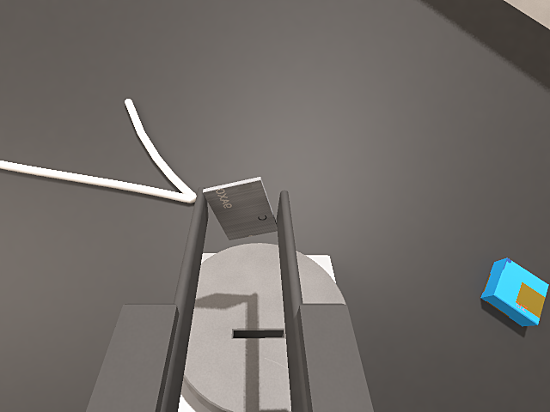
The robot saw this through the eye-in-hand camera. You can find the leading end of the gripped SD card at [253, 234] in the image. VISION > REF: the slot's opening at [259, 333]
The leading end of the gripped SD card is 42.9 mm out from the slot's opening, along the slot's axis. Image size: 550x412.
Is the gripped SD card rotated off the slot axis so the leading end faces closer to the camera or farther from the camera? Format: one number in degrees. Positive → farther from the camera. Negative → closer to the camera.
3
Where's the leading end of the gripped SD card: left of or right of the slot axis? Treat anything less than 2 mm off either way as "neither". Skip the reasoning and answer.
Left
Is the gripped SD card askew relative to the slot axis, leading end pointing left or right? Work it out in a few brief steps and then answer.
Leading end at [253, 234]
30 mm back along its center line: [232, 188]
If it were straight, that would be at [257, 184]
The difference has a component of 24.0 px left
At about 2.5 px/mm, that's 24.0 / 2.5 = 9.6 mm
Its tail end leans asin(9.6 / 30) = 19° that way, so its leading end points right
So: Right
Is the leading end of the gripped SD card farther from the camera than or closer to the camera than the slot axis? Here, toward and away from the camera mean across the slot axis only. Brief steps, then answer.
Leading end at [253, 234], slot at [259, 333]
Gap along the axis ≈ 42.9 mm
Pushed straight in, it lands at [249, 284]
Its miss has a component of 48.0 px farther from the camera
Scale that way ≈ 1.74 px/mm
Offset = 48.0 / 1.74 = 27.6 mm
So: Farther
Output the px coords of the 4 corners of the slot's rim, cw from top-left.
[233, 329], [284, 329], [284, 337], [233, 337]
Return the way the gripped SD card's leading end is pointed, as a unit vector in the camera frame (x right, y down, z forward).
[0.23, 0.68, 0.69]
